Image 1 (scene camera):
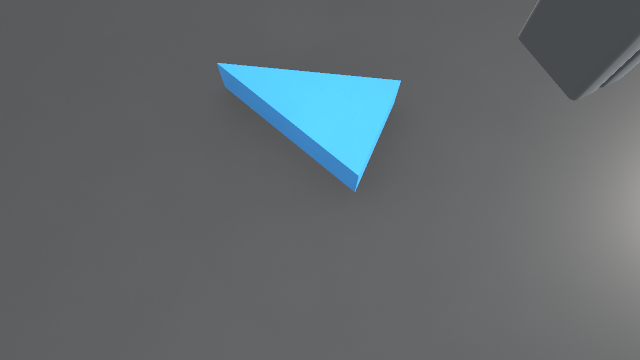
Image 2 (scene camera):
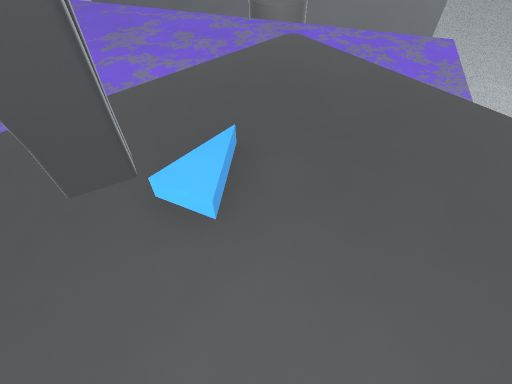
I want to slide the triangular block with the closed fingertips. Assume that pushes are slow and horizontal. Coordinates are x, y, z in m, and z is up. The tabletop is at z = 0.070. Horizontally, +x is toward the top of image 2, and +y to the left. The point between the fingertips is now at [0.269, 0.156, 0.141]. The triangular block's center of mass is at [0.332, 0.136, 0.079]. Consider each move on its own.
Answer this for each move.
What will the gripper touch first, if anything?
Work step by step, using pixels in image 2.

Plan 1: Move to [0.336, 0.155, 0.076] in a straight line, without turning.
Path of the gripper's tip: [100, 172] to [175, 173]
Height above the table: 0.071 m to 0.006 m
After 0.077 m, a finger hits the triangular block at [183, 168].
Answer: The triangular block

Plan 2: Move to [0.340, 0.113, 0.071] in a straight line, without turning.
Path of the gripper's tip: [100, 172] to [238, 173]
Height above the table: 0.071 m to 0.001 m
After 0.084 m, a finger hits the triangular block at [220, 173].
Answer: The triangular block

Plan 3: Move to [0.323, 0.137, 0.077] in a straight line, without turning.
Path of the gripper's tip: [100, 172] to [200, 185]
Height above the table: 0.071 m to 0.007 m
After 0.073 m, a finger hits the triangular block at [177, 188].
Answer: The triangular block
